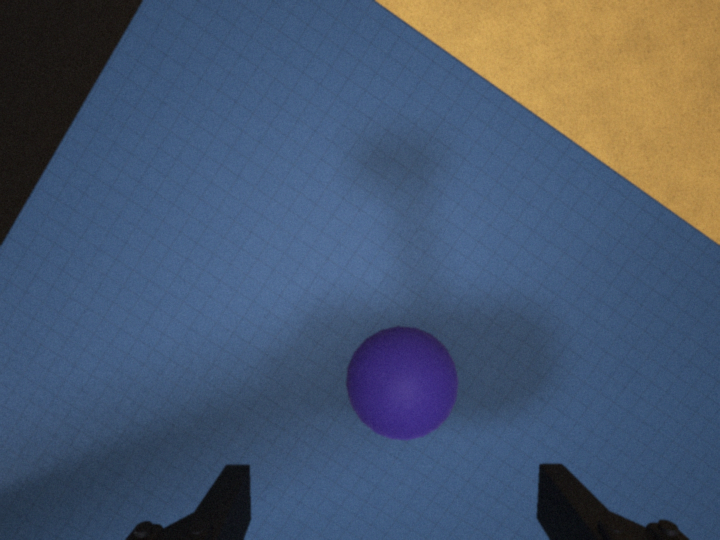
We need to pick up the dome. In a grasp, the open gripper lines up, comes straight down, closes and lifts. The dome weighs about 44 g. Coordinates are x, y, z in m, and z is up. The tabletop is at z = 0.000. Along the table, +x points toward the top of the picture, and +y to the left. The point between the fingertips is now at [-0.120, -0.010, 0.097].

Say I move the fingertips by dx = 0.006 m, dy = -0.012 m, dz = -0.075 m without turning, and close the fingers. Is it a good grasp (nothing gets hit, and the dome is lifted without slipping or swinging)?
No

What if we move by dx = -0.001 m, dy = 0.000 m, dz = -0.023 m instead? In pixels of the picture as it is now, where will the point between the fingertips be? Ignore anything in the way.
[389, 458]
